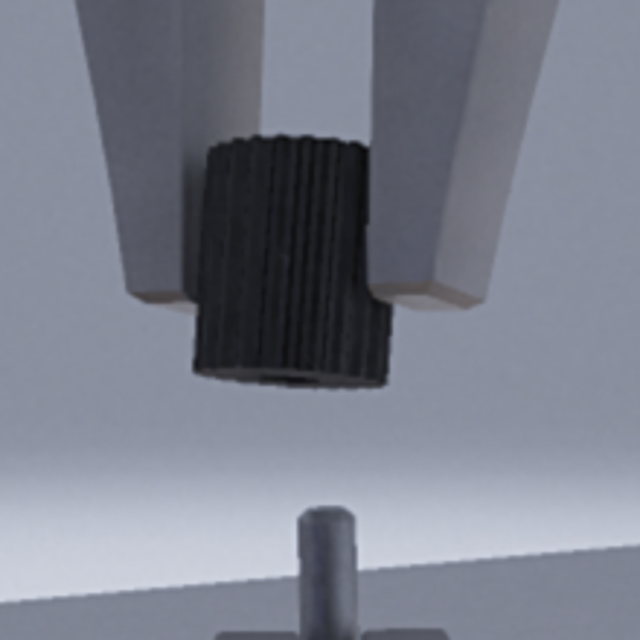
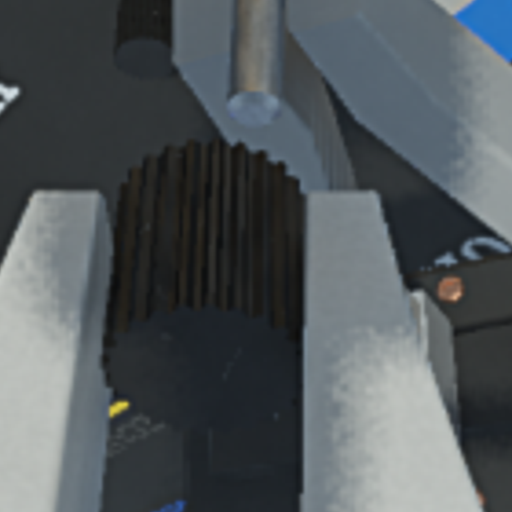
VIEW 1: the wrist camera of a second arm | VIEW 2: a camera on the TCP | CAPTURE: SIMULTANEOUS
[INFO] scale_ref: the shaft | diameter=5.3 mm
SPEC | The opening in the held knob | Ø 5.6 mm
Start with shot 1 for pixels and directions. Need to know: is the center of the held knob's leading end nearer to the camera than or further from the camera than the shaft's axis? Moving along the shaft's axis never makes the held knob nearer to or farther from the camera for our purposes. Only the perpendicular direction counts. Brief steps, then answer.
Shot 1: leading end at (289, 379), shaft at (326, 508)
Shot 2: leading end at (211, 208), shaft at (254, 115)
Let g be the gap along the axis, d the offset away from shot 1's camera, and s the offset to the right in shot 1
s ≈ -2.9 mm
In shot 1 it looks 11.3 mm out along the axis: 0.99 g + 0.15 d = 11.3
In shot 2 it looks 8.5 mm out along the axis: 0.79 g - 0.55 d - 0.27 s = 8.5
Solving: g = 11.1 mm, d = 1.9 mm
Answer: further
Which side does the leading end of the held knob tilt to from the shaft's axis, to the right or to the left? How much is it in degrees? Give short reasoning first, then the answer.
Leading end at (289, 379)
10 mm back along its center line: (298, 263)
If it were straight, that would be at (286, 261)
The difference has a component of 11.5 px to the right
At about 11.61 px/mm, that's 11.5 / 11.61 = 1.0 mm
Its tail end leans asin(1.0 / 10) = 6° that way, so its leading end points to the left
Answer: left, 6 degrees
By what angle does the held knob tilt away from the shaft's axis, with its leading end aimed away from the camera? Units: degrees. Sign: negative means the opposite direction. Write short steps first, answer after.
If it were straight, the held knob would be seen about 86° from end-on
It's seen about 95° from end-on
Its tail end leans 95 - 86 = 9° further from the camera, so its leading end points nearer to the camera
Answer: -9
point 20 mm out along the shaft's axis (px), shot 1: (320, 273)
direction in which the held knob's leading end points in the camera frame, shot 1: [-0.07, 1.00, 0.06]
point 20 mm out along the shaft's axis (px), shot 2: (247, 297)
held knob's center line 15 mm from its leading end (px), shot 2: (207, 336)
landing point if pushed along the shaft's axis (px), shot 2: (217, 110)
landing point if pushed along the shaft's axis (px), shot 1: (293, 506)
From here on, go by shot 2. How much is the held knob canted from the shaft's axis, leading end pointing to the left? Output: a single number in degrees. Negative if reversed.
1
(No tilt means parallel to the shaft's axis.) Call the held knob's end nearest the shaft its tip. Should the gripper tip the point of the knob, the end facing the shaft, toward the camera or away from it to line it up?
Toward the camera
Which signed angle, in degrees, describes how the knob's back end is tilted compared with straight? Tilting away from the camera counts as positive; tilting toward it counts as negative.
-11°
